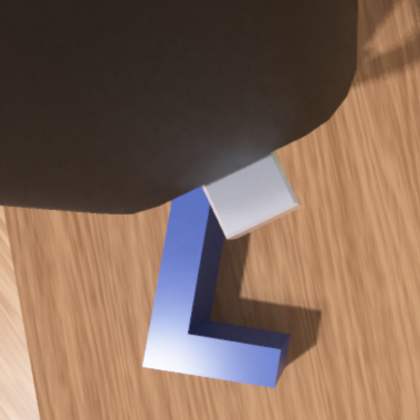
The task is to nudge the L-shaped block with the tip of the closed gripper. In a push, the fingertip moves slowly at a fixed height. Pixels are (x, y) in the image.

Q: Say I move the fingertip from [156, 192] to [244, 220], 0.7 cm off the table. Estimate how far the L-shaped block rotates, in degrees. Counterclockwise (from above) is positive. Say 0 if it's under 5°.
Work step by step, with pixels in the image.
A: In the image, it goes mostly right.
The center of mass is at [207, 286]. Projected to the push's height, it's at [212, 284].
The push's line passes above the center of mass.
Pushing right, above the center of mass, turns it clockwise.
Answer: -37
